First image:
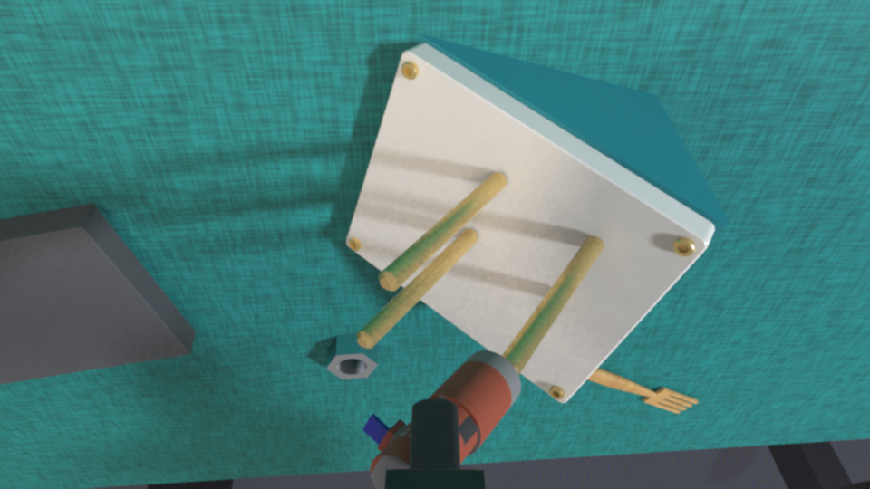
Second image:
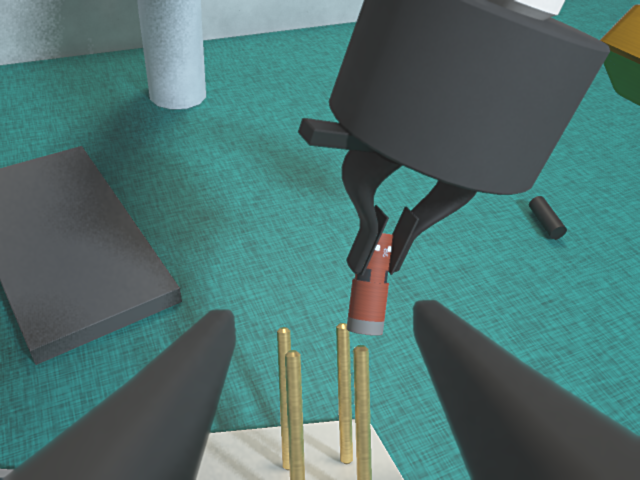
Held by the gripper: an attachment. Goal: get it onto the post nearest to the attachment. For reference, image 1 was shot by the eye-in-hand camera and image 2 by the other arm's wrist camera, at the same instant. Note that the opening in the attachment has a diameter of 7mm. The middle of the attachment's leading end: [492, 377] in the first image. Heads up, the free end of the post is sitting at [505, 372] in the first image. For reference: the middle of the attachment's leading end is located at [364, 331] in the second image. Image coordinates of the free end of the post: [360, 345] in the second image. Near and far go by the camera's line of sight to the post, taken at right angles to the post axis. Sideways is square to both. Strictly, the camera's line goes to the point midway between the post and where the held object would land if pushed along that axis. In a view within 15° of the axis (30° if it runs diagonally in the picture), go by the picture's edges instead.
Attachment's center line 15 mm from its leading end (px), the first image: [464, 410]
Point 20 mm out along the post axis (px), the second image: [359, 298]
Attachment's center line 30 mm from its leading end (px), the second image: [373, 261]
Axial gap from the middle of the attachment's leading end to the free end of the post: 5.4 mm
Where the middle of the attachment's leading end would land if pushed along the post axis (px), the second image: [364, 344]
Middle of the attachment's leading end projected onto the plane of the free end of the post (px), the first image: [502, 364]

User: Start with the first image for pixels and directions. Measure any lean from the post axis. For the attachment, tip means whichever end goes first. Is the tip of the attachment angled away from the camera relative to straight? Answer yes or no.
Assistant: yes

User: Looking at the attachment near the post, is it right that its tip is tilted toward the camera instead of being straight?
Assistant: No

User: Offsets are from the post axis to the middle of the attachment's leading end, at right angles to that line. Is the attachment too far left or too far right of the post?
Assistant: left

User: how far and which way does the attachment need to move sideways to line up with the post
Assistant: 1.8 mm right

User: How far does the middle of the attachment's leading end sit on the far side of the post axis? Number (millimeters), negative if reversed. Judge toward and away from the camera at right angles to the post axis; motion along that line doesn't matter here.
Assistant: -2.1
